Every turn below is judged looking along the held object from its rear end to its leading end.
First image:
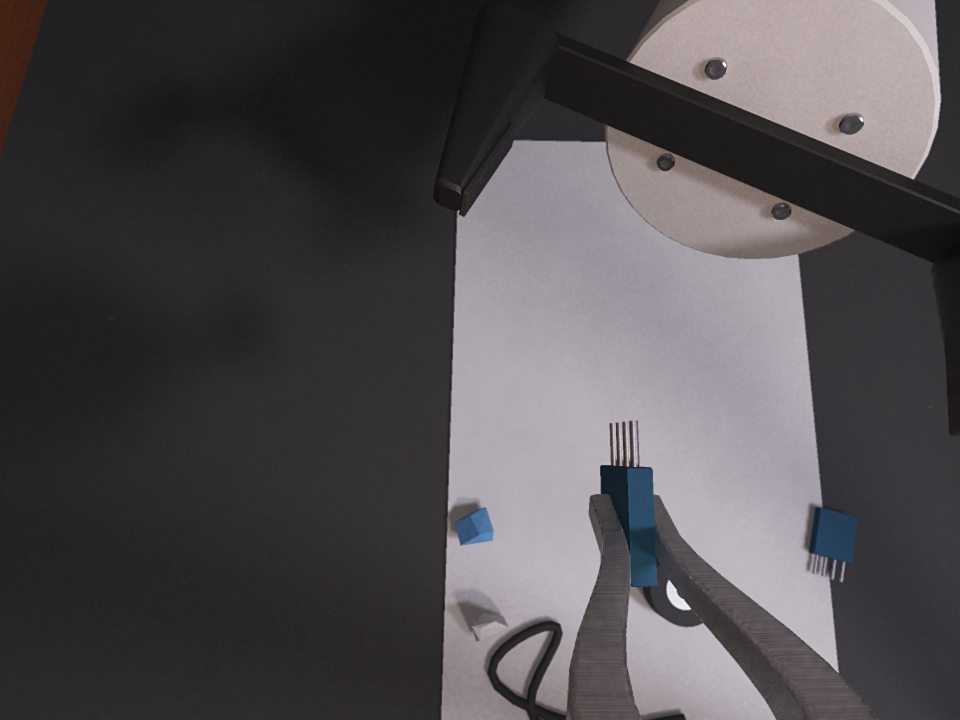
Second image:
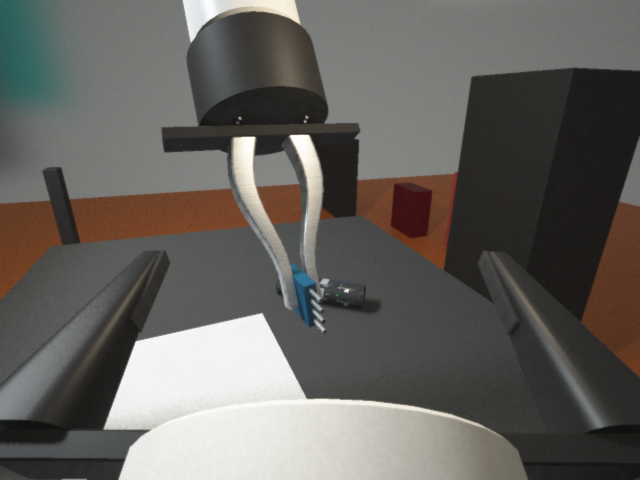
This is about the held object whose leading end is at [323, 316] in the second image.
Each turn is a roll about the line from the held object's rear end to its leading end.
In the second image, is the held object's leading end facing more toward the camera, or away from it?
Toward
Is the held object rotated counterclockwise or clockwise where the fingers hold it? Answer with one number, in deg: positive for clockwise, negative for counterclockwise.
5
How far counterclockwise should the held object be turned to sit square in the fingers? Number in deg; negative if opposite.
5
